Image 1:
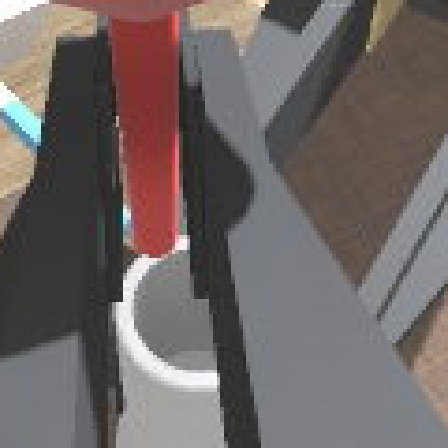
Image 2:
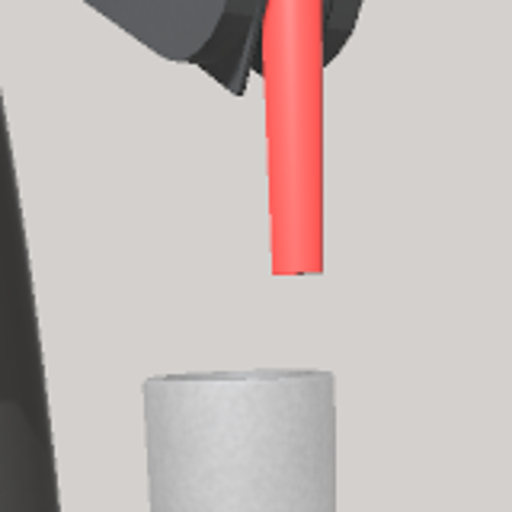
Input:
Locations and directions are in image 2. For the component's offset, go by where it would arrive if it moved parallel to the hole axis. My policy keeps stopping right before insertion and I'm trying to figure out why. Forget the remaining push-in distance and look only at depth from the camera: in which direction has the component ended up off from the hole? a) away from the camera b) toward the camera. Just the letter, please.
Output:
b

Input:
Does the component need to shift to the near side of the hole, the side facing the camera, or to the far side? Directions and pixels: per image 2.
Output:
far

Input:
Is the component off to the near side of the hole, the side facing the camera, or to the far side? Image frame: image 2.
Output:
near

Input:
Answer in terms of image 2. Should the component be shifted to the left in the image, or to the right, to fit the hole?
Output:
It should be shifted to the left.

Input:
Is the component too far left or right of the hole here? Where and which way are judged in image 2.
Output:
right
